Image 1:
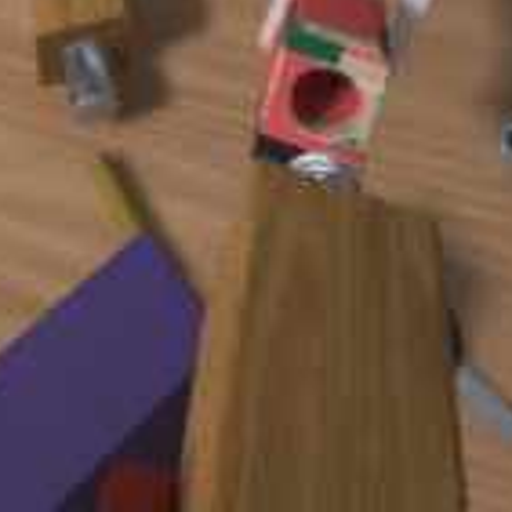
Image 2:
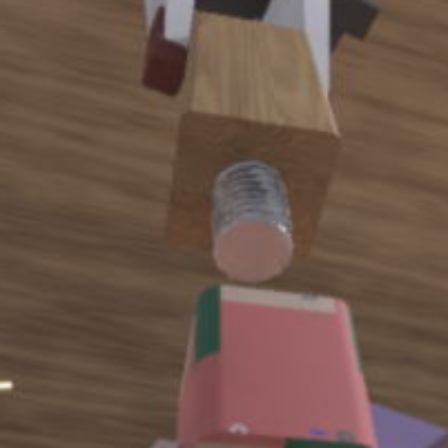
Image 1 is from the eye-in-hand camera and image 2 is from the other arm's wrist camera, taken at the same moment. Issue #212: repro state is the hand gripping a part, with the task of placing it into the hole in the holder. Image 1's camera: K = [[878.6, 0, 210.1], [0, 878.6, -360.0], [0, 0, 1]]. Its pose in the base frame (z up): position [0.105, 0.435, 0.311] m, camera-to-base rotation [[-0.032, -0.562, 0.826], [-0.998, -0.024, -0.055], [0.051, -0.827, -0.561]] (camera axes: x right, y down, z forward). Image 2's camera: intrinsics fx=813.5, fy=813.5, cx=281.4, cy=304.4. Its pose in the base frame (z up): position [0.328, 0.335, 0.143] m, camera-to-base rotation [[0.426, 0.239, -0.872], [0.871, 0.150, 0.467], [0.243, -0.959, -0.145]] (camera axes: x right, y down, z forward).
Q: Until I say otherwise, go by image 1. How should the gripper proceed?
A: It's lined up and straight, so push it straight in.
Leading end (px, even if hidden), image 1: (322, 188)
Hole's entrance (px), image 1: (325, 102)
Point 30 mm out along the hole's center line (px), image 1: (322, 191)
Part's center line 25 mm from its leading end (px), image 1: (319, 290)
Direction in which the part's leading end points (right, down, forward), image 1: [0.15, -0.06, 0.99]
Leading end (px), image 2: (253, 252)
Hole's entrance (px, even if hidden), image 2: (259, 358)
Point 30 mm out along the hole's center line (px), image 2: (252, 250)
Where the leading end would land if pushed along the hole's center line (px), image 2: (259, 358)
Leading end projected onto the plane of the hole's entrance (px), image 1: (325, 101)
